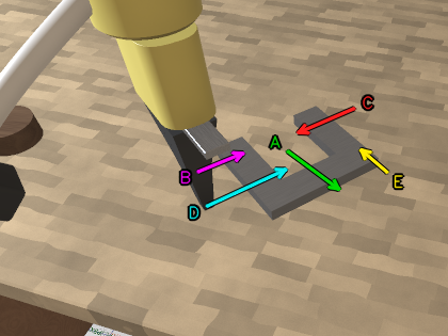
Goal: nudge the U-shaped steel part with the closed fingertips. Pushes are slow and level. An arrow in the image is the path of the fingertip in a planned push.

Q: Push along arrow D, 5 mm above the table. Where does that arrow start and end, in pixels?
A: From (207, 206) to (285, 169)

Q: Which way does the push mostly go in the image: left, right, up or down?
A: right

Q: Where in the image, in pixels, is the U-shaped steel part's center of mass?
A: (301, 162)

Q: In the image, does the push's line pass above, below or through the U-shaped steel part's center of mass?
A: Through it

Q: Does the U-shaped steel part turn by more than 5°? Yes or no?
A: No
